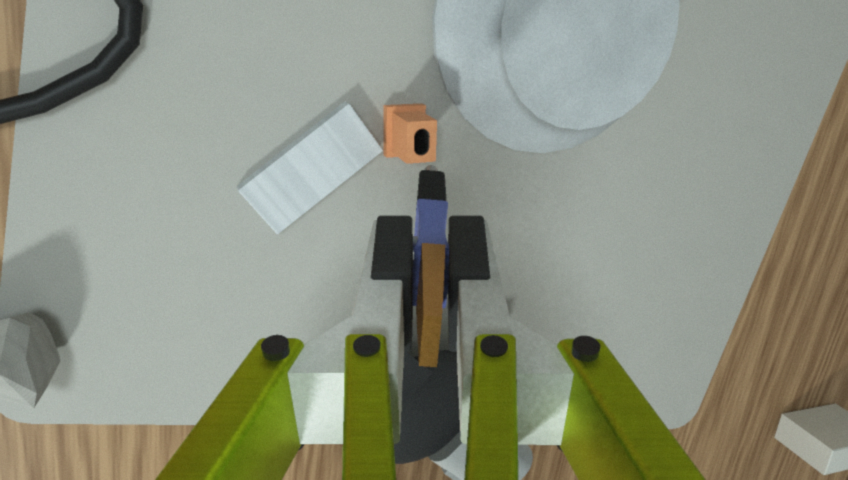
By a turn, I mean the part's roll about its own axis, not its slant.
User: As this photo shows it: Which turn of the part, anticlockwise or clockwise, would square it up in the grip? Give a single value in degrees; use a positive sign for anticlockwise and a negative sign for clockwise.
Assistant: 5
